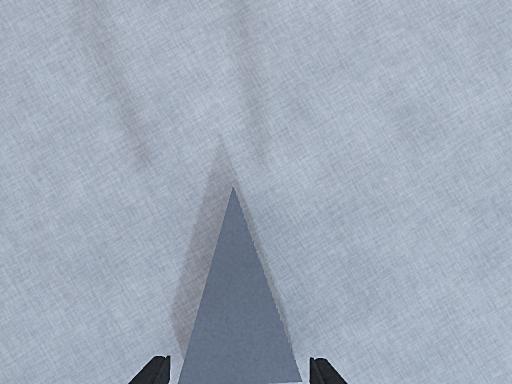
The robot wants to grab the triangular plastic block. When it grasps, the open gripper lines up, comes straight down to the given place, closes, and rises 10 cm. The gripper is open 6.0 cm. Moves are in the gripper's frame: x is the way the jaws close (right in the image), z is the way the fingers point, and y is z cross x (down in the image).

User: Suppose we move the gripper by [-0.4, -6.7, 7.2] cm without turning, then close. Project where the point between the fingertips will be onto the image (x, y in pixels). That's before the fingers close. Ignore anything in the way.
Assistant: [238, 209]

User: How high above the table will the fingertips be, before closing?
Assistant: 0.8 cm

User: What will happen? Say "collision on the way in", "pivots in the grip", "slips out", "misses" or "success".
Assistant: success

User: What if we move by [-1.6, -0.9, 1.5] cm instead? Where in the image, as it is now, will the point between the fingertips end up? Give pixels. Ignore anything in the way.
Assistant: [208, 333]

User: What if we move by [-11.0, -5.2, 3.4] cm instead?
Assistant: [31, 233]
